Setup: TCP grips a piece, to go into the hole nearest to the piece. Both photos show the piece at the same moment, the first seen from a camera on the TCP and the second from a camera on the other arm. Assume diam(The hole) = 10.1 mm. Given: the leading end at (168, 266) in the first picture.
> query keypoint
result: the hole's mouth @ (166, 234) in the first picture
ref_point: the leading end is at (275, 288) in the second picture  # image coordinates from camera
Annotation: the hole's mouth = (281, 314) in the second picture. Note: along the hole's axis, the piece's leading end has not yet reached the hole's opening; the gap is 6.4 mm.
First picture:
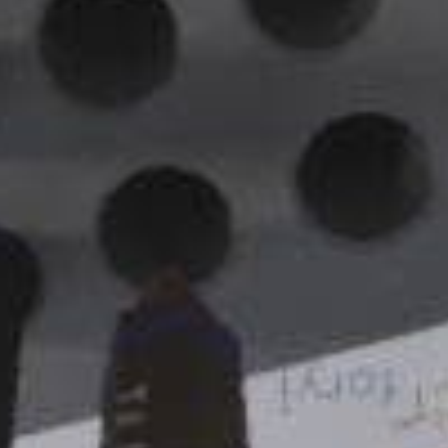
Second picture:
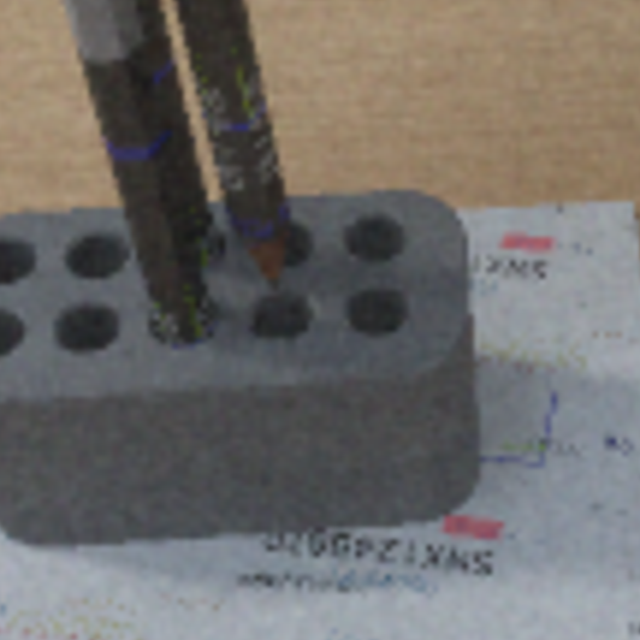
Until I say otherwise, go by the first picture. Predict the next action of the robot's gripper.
It's lined up and straight, so guide it straight in.
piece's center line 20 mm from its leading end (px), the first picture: (171, 390)
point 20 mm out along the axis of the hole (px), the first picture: (173, 344)
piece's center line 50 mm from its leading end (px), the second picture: (220, 50)
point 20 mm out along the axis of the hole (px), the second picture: (264, 229)
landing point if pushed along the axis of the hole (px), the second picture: (281, 314)
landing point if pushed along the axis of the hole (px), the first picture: (166, 234)

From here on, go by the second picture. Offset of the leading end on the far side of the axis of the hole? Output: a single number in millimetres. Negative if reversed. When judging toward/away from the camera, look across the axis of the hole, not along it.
0

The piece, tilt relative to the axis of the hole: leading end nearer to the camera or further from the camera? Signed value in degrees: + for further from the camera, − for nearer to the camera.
0

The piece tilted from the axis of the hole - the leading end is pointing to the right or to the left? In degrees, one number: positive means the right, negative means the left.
1
